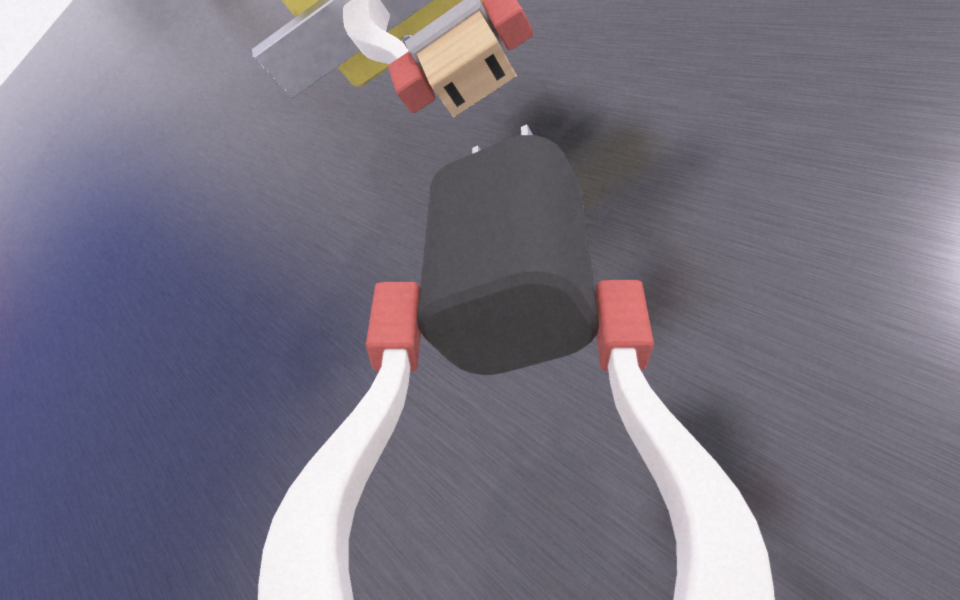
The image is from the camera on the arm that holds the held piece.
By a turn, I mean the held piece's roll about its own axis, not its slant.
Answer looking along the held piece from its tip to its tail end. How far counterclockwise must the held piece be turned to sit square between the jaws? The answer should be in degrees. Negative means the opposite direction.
26.2
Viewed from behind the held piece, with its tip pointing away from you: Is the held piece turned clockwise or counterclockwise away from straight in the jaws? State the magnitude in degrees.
Counterclockwise, 26.2°
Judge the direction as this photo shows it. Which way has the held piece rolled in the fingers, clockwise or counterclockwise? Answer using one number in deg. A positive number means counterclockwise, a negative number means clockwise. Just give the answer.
26.2
